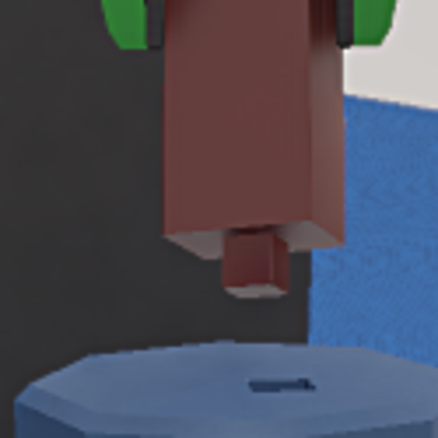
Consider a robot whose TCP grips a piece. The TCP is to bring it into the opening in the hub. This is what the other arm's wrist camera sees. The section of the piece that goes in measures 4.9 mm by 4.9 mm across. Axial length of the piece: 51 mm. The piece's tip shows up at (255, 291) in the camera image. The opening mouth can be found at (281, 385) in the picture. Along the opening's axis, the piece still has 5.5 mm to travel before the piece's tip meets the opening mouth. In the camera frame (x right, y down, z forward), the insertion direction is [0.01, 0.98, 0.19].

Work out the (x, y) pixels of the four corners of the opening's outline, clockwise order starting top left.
(246, 380), (307, 378), (317, 390), (253, 392)
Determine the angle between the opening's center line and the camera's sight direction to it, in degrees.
79
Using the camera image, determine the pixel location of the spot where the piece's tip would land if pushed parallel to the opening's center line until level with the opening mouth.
(256, 350)
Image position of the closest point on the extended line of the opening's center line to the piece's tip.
(280, 320)
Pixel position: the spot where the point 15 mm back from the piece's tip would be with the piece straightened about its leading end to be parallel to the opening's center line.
(253, 127)
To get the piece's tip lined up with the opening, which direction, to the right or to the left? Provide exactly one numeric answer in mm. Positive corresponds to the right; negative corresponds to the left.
2.2
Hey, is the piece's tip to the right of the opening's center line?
no
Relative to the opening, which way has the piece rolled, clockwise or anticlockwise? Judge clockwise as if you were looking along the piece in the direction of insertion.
clockwise
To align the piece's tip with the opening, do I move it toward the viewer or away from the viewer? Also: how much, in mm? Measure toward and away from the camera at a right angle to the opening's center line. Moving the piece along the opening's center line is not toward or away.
16.6 mm toward
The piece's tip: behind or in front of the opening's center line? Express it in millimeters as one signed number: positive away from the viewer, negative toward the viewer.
16.6
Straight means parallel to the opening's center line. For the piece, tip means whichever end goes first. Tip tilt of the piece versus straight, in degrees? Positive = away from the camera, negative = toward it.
-21°
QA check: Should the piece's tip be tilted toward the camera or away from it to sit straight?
The tip should be tilted 21° away from the camera.
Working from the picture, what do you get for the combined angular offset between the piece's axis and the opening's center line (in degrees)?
21
